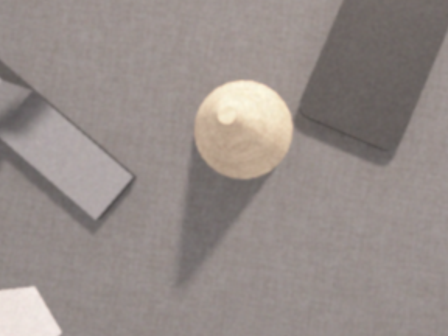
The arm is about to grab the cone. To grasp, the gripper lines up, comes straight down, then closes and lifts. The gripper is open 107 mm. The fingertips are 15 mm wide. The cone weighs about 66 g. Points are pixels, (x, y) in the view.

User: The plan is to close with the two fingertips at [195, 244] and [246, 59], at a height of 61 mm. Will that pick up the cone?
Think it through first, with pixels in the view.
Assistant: Way in: clear.
The fingers overlap it by 22 mm from their tips.
Width at the pads: 23 mm
Once gripped, the pads press on it about 20° from head-on.
Weight: about 66 g
Center of mass: [239, 126], 1 mm horizontally from the middle of where it's gripped
The pads can hold that.
Answer: Yes.
